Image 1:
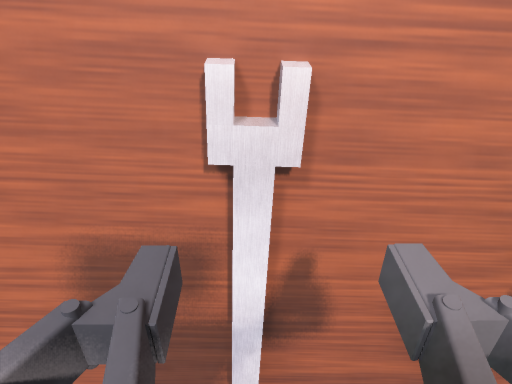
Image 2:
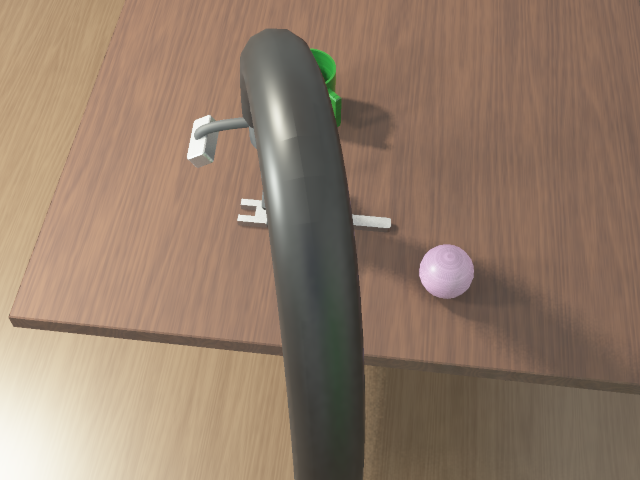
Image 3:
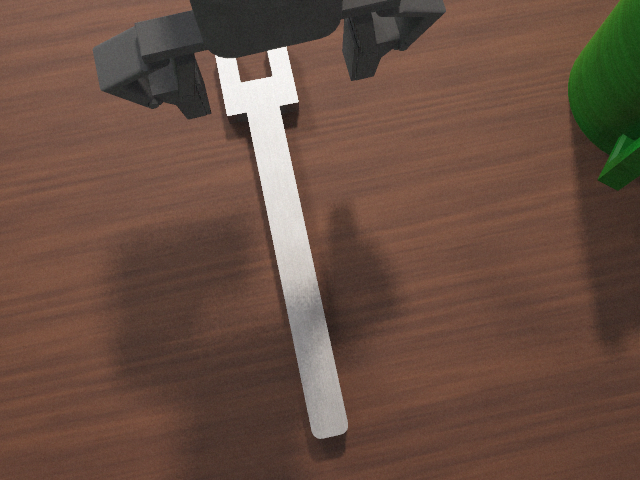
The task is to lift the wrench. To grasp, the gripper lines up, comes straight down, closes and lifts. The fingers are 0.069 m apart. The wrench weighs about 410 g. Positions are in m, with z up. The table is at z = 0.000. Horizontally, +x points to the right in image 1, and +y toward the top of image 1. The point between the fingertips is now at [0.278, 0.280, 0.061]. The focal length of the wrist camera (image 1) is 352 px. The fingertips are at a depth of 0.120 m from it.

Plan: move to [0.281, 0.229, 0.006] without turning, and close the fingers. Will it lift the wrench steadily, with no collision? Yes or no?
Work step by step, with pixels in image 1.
Open fingertips: [214, 262] and [339, 261]
Their height above the table: 0.006 m
Way in: clear.
The fingers overlap it by 0.005 m from their tips.
Width at the pads: 0.018 m
Once gripped, the pads press on it head-on.
Weight: about 410 g
Center of mass: [250, 256], 0.004 m horizontally from the middle of where it's gripped
The pads can hold that.
Answer: Yes
